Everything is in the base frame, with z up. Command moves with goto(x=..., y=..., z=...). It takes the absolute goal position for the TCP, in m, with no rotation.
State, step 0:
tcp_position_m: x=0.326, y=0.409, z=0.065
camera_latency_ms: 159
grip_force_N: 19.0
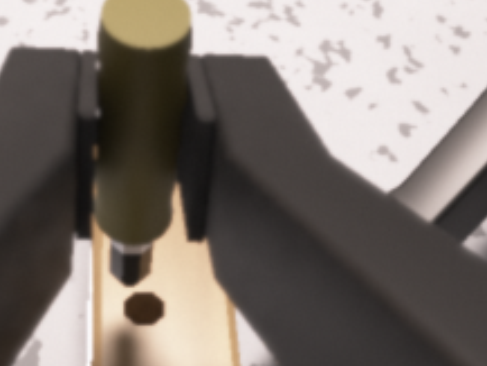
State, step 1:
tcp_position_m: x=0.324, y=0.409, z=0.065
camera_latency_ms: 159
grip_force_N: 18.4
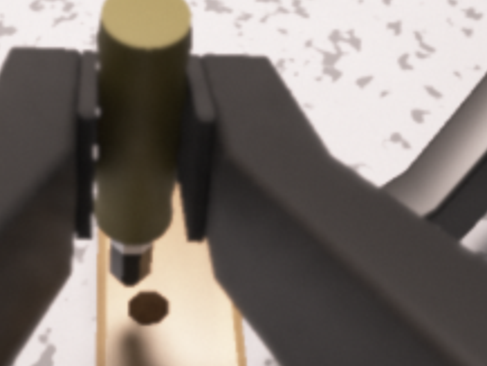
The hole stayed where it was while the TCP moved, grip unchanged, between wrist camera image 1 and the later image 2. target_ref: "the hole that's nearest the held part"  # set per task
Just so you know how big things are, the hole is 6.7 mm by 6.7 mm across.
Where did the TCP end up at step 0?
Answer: x=0.326, y=0.409, z=0.065
